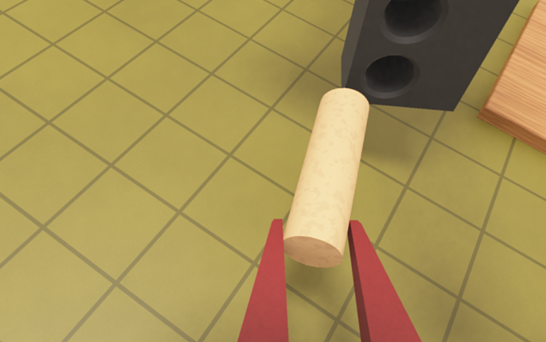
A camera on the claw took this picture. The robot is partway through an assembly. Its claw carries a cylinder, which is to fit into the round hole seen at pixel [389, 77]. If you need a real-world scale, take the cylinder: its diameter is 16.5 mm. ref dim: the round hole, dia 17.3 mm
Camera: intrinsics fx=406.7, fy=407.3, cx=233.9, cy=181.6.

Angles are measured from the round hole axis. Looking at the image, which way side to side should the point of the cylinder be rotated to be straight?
Left

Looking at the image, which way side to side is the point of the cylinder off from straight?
Right
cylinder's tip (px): (344, 107)
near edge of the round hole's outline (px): (389, 58)
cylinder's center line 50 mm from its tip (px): (316, 230)
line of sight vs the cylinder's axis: 43 degrees
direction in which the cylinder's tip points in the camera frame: [0.30, -0.78, 0.54]
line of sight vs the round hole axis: 41 degrees
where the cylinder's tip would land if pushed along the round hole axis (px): (343, 73)
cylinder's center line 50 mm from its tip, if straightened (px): (345, 236)
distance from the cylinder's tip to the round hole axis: 16.4 mm
